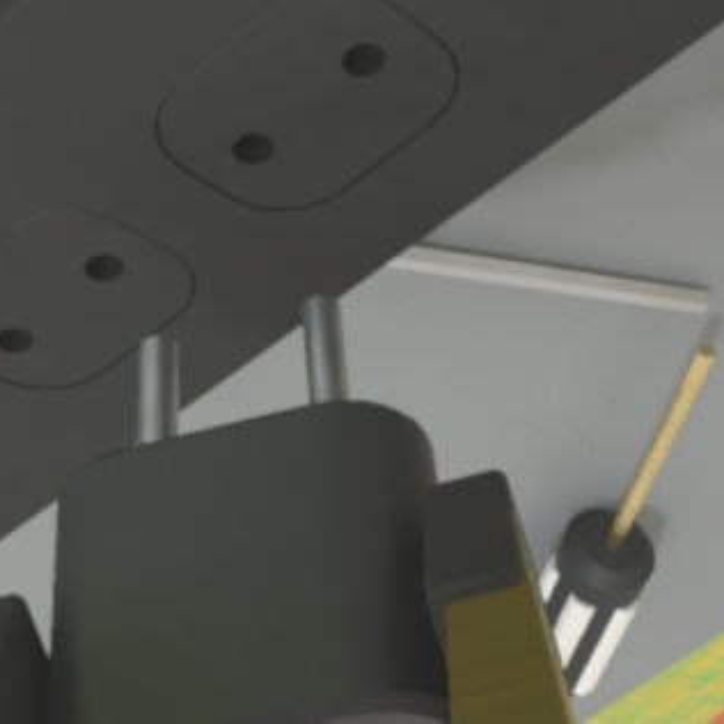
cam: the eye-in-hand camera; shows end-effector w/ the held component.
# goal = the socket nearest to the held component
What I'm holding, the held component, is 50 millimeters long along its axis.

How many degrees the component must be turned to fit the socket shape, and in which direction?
28° counterclockwise
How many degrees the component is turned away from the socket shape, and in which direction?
28° clockwise
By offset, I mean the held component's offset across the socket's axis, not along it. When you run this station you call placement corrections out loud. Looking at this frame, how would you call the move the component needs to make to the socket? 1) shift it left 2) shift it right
2
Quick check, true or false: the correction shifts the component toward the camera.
True
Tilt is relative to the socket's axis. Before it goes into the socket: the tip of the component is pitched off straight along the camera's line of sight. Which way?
Toward the lens
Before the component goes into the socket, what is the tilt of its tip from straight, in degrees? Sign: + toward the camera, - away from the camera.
+2°
